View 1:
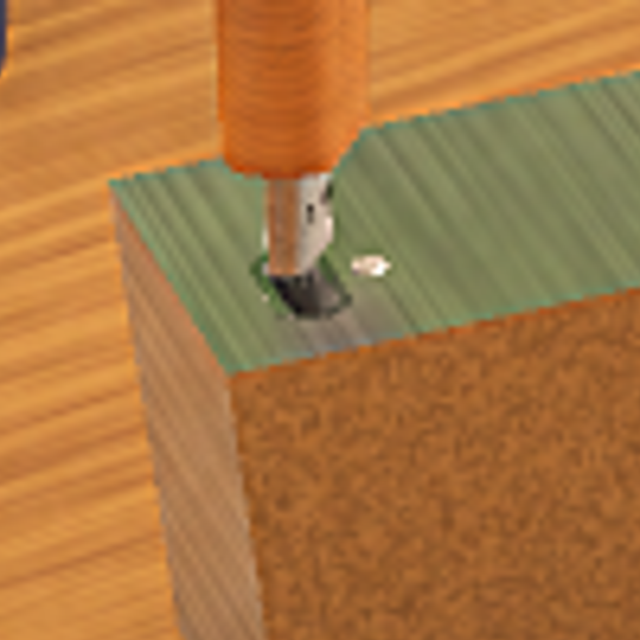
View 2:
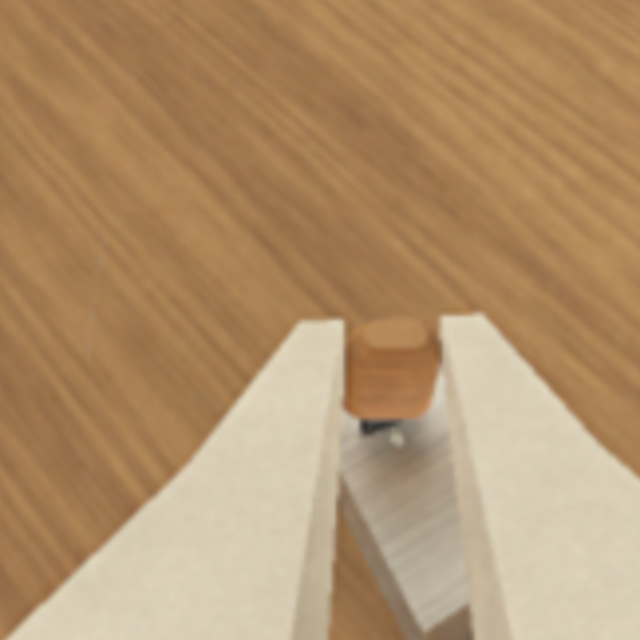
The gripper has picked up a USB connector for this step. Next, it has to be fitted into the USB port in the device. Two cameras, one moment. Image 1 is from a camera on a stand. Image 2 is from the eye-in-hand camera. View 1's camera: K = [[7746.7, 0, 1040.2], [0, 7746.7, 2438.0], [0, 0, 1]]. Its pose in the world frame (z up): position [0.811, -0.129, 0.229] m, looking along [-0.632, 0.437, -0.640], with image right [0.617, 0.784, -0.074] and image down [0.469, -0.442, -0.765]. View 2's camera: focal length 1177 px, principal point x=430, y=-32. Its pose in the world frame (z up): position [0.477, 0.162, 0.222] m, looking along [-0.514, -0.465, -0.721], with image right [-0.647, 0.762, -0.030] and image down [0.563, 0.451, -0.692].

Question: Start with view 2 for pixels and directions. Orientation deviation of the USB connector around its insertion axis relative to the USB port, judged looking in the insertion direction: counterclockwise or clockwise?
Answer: clockwise

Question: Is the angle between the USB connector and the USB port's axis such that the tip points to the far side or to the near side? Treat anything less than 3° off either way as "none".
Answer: far side

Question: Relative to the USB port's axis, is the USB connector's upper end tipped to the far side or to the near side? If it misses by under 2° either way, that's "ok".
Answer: near side

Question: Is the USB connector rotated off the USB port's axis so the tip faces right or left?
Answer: left

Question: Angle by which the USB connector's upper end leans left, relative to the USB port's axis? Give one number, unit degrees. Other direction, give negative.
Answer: -6
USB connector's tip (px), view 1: x=300, y=257
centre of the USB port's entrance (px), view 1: x=300, y=284
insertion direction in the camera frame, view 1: [0.07, 0.76, 0.64]
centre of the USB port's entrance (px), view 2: x=383, y=416
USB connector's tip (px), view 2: x=383, y=413
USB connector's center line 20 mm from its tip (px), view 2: x=391, y=367
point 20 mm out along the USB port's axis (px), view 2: x=375, y=361
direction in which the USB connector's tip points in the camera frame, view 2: [-0.09, 0.64, 0.76]
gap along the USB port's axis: 0.0017 m
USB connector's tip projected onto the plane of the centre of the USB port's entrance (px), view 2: x=384, y=417
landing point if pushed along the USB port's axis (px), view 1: x=304, y=283
